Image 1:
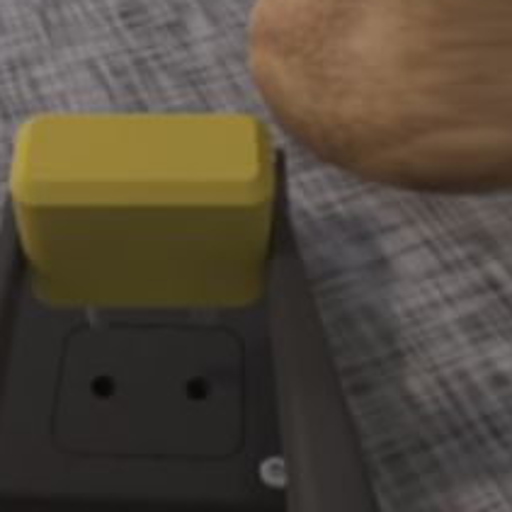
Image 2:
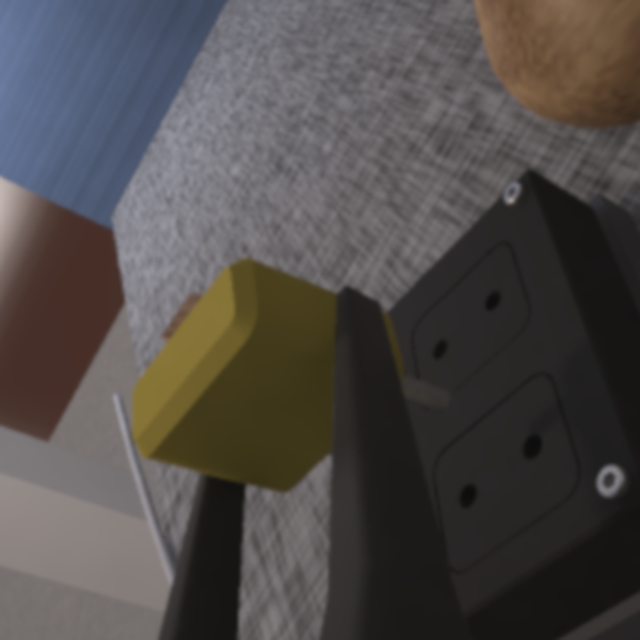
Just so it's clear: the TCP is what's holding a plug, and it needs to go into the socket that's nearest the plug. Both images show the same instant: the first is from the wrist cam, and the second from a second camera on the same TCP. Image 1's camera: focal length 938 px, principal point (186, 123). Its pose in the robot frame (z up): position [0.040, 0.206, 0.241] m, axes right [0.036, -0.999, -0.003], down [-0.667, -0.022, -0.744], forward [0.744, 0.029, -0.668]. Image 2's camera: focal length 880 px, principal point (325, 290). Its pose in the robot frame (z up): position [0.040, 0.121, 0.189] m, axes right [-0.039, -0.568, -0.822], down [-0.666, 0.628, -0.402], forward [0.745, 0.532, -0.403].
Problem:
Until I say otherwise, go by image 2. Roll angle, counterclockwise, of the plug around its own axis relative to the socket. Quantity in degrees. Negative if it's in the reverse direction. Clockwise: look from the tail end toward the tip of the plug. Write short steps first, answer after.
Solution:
Across its tip, its midline runs from (375, 464) to (451, 394)
Matched to the socket, that would run from (375, 462) to (451, 396)
So it's rolled about 2° counterclockwise
So: 2

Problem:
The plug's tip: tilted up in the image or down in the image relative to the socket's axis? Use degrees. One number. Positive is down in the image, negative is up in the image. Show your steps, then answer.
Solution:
Tip at (412, 430)
30 mm back along its center line: (279, 387)
If it were straight, that would be at (277, 372)
The difference has a component of 13.0 px down in the image
At about 5.79 px/mm, that's 13.0 / 5.79 = 2.2 mm
Its tail end leans asin(2.2 / 30) = 4° that way, so its tip points up in the image
So: -4

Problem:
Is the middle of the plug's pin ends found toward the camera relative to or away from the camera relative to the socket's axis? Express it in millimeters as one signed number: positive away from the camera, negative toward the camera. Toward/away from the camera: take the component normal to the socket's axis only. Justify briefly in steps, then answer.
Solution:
Image 2: tip at (412, 430), socket at (499, 472)
Image 1: tip at (152, 318), socket at (150, 387)
Let g be the gap along the axis, d the offset away from image 2's camera, and s the offset downward in image 2
s ≈ -0.7 mm
In image 2 it looks 17.6 mm out along the axis: 0.78 g + 0.62 d = 17.6
In image 1 it looks 0.9 mm across the axis (right is positive): -0.59 d - 0.81 s = 0.9
Solving: g = 23.0 mm, d = -0.6 mm
So: -0.6

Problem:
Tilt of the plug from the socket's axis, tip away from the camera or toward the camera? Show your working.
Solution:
If it were straight, the plug would be seen about 57° from end-on
It's seen about 52° from end-on
Its tail end leans 57 - 52 = 5° toward the camera, so its tip points away from the camera
So: Away

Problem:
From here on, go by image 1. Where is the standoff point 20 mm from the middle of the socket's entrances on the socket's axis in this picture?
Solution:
(147, 328)

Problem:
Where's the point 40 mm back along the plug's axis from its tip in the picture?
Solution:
(144, 186)

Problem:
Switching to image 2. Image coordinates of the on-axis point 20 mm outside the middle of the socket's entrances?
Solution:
(421, 438)

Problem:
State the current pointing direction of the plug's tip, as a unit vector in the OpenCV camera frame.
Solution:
[0.81, 0.33, 0.49]

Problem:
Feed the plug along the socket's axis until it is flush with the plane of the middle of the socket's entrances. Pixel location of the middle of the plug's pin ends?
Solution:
(502, 469)

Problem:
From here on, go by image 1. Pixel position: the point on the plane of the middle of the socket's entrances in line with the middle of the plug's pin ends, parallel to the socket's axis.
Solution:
(155, 387)
